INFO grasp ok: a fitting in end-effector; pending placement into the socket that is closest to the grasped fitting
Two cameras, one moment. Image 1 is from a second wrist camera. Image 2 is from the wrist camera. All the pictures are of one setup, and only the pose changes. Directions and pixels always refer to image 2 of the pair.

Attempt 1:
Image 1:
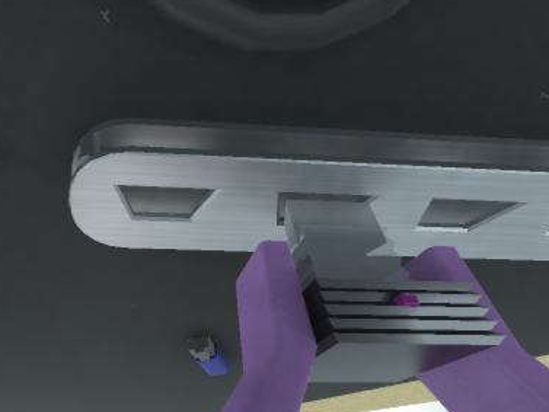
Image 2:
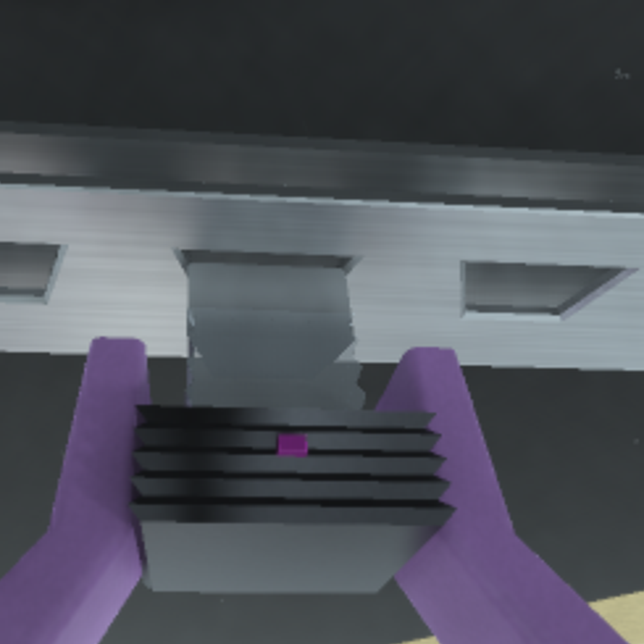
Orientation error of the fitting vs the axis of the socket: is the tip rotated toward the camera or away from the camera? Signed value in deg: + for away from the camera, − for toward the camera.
0
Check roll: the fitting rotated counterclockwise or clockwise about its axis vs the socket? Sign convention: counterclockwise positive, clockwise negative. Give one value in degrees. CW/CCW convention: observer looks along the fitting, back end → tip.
0
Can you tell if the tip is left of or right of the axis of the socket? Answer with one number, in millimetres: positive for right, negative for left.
0.0

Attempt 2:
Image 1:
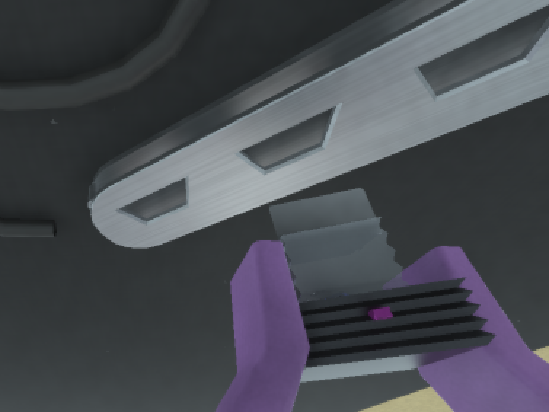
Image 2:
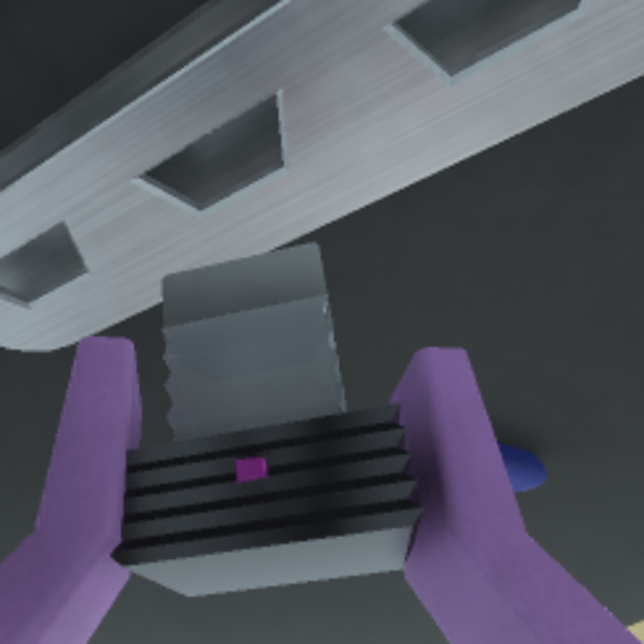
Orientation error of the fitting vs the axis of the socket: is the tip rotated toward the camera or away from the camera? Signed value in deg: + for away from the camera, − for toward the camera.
-6
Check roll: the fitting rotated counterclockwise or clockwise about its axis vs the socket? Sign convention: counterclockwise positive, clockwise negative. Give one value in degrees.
-19
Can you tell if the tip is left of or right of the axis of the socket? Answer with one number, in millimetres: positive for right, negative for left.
2.8

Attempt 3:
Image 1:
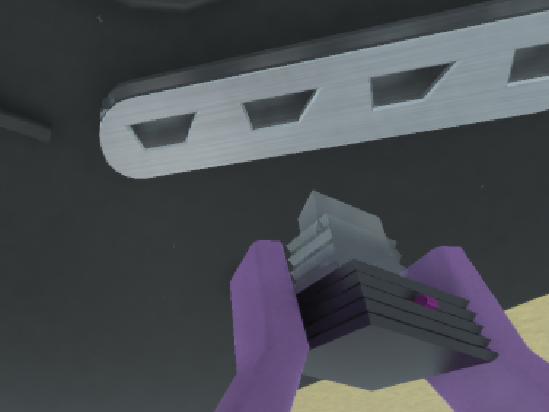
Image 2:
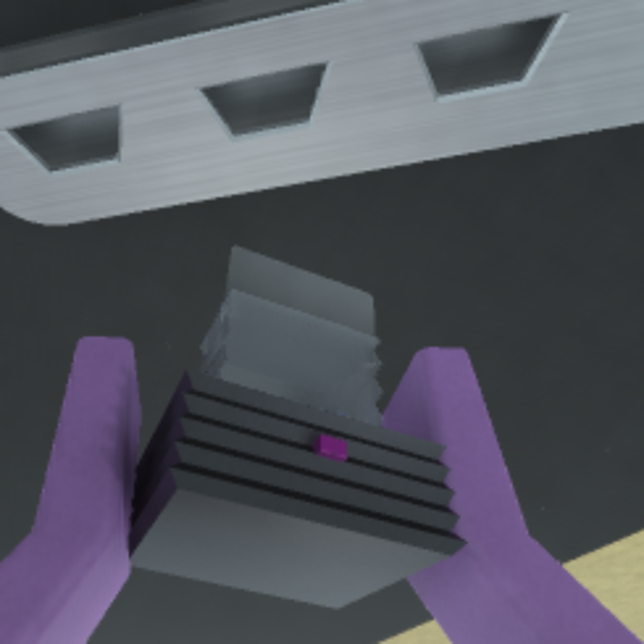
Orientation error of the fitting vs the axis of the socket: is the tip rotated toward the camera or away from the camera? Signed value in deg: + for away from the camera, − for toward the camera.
0
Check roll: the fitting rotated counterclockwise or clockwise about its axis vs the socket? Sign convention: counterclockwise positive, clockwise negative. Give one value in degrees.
-31
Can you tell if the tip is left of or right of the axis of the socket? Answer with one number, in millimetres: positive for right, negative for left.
2.0

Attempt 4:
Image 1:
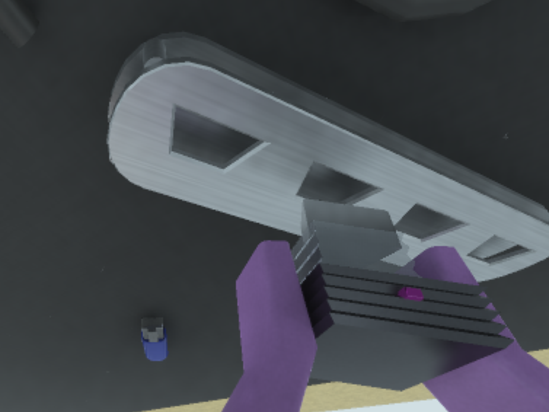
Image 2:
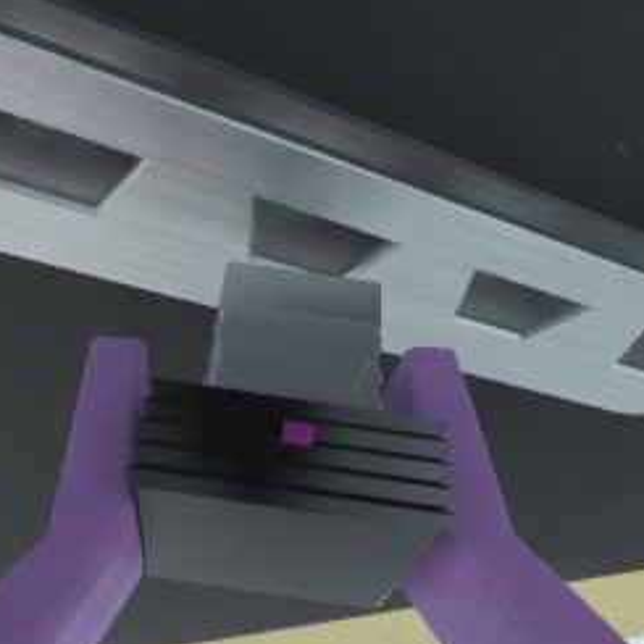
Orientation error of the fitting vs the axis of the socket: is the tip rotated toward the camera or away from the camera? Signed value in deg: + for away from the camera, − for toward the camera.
5
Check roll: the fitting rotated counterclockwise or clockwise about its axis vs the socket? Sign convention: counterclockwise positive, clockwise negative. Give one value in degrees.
18
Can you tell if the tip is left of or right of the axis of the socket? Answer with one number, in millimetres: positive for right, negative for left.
-2.4

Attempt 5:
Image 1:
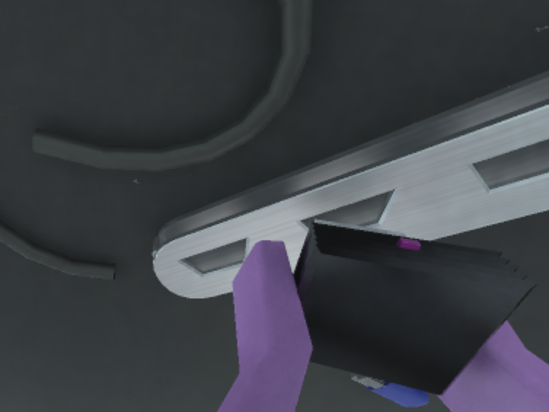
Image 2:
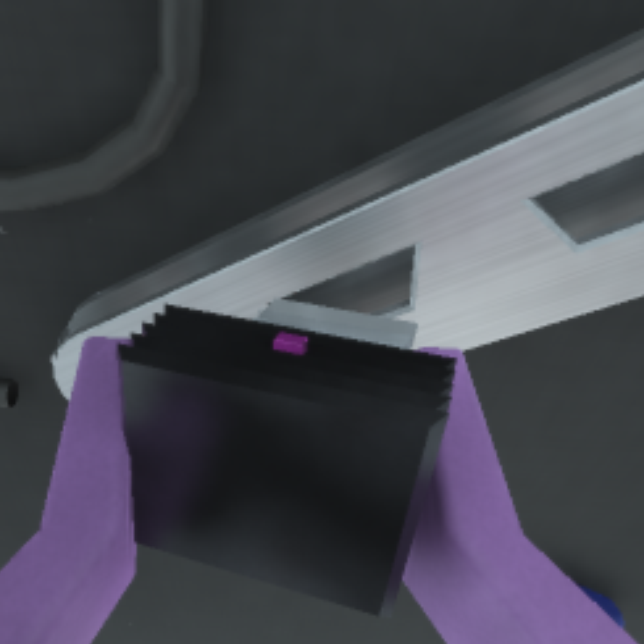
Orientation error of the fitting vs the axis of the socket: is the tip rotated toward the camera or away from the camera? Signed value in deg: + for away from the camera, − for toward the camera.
19
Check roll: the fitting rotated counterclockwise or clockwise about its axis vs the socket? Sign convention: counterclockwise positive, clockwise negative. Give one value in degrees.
-30
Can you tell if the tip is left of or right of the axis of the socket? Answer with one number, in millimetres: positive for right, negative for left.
-2.0
